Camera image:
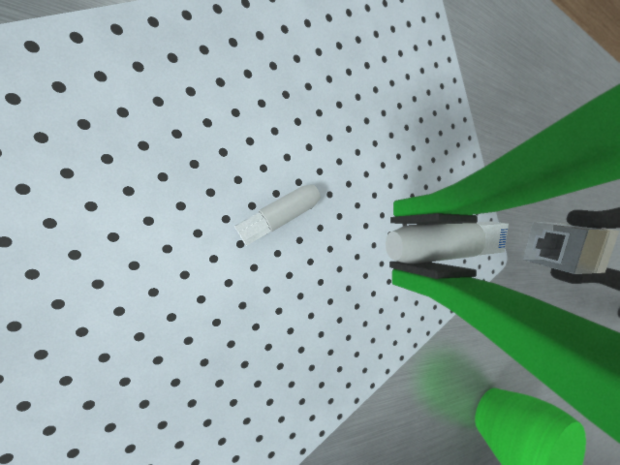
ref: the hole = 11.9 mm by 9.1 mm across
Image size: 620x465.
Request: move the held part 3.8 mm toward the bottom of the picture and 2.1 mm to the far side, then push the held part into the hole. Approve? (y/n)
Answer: No. Swing the held part's back end 4.8 deg toward the top of the picture, pivoting on its leading end. Roll it 2.4 deg clockwise, as seen from its back end. Then make that move, and slide it straight in.
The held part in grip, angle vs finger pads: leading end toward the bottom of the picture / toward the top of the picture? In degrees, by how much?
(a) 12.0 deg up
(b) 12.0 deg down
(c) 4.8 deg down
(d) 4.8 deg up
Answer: d
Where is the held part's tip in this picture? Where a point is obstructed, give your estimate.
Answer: [497, 236]
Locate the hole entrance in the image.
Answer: [551, 246]
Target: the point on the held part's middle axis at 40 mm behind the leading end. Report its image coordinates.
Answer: [416, 243]
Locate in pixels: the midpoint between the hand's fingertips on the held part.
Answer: [406, 242]
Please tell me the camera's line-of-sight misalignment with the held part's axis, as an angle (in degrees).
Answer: 34.3 deg
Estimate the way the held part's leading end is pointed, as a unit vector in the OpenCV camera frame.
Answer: [0.96, -0.06, 0.27]
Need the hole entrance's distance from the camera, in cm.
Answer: 15.6 cm
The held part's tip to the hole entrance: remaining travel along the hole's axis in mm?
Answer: 38.5 mm
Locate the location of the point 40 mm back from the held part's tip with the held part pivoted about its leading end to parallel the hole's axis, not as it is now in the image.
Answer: [418, 234]
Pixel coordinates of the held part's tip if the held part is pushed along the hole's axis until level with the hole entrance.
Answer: [557, 237]
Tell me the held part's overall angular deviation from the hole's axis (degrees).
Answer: 4.9 deg
